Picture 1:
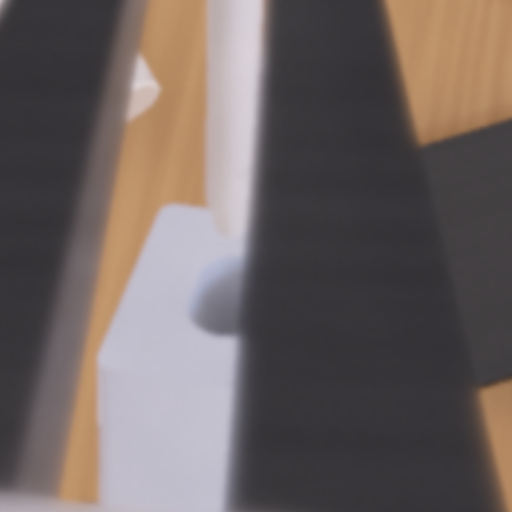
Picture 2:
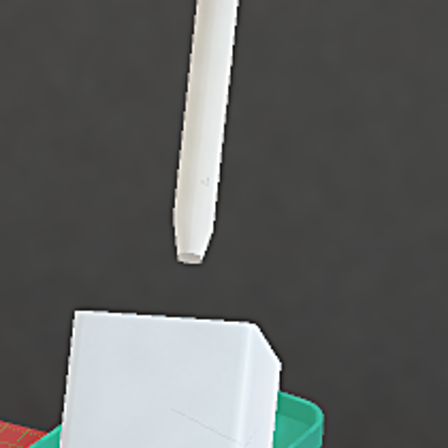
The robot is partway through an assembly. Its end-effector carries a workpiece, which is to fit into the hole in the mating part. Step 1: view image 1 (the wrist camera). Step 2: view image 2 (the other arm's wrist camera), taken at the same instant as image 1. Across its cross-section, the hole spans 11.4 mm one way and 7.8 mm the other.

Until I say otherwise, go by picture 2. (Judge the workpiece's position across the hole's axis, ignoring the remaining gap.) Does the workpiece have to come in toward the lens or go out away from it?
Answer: out
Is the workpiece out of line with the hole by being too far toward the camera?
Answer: Yes
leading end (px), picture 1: [231, 219]
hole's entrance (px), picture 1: [234, 295]
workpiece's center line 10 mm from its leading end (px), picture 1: [232, 127]
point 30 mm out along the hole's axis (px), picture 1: [238, 17]
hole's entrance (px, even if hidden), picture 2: [183, 339]
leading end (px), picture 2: [189, 258]
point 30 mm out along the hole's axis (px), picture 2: [211, 83]
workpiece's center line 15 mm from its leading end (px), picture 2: [203, 129]
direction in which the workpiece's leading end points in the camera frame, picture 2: [-0.11, 0.99, -0.04]
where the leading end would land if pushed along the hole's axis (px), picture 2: [180, 337]
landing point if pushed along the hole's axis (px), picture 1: [230, 301]
